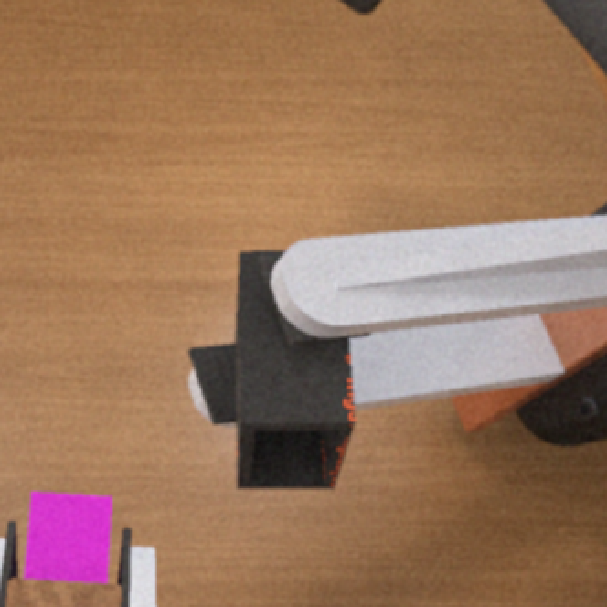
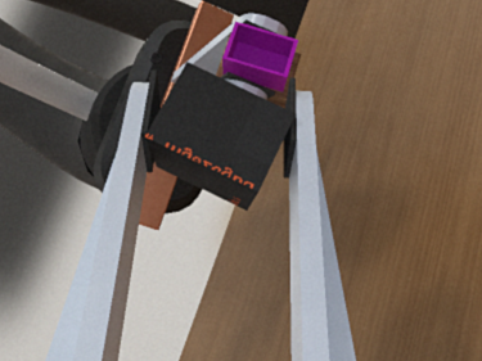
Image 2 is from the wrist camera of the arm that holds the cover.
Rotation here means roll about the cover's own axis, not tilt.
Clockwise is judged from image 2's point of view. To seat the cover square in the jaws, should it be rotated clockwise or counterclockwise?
Counterclockwise
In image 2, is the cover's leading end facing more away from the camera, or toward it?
Away
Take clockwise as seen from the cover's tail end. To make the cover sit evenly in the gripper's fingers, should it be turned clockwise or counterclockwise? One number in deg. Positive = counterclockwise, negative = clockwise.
23
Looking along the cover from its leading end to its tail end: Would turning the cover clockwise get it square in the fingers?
Yes
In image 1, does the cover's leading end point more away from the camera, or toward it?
Toward
